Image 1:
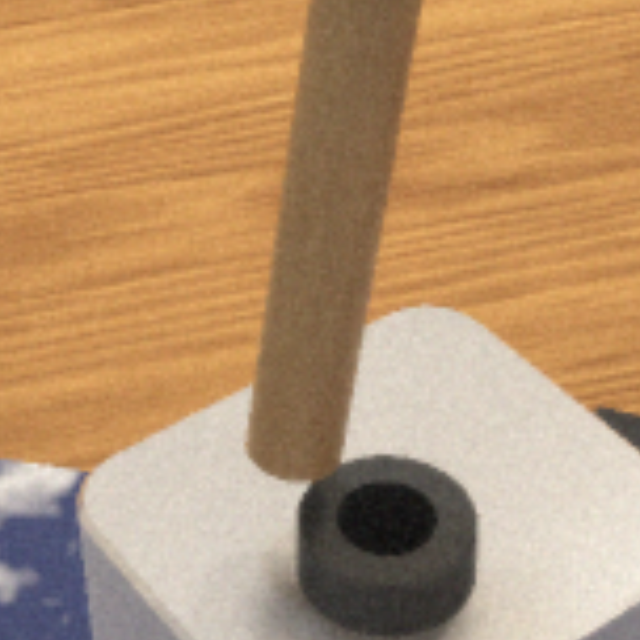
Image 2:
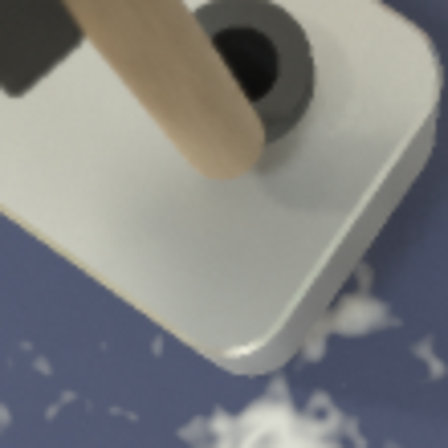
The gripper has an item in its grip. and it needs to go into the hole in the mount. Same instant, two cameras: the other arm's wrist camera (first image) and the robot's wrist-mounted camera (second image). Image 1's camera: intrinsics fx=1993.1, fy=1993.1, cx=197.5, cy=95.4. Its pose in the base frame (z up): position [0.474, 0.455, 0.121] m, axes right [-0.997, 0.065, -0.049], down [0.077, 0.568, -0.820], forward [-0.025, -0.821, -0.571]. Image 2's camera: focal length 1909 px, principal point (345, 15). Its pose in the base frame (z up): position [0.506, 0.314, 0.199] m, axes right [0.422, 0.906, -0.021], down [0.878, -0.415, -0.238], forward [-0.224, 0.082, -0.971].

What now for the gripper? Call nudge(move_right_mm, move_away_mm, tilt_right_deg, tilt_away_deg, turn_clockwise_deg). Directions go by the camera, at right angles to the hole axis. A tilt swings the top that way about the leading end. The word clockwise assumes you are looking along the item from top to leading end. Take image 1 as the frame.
nudge(9.1, -4.4, -8, -5, 0)
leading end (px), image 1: (293, 449)
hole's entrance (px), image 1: (386, 517)
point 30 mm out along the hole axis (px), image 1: (388, 285)
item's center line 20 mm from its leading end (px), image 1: (319, 286)
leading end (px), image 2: (223, 140)
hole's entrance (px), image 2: (238, 65)
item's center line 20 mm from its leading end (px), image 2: (185, 87)
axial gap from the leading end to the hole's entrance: 5.0 mm
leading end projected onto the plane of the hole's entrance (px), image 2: (227, 147)
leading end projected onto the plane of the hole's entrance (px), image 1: (294, 485)
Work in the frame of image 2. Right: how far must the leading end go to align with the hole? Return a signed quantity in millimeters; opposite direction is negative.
1.3
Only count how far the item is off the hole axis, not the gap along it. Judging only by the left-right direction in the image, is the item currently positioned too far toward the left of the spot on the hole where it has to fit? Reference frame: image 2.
Yes
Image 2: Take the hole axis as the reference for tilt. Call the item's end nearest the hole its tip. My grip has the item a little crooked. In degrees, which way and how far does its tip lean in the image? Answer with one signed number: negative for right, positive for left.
-7°
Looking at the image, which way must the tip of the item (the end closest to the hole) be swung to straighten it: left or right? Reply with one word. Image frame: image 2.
left
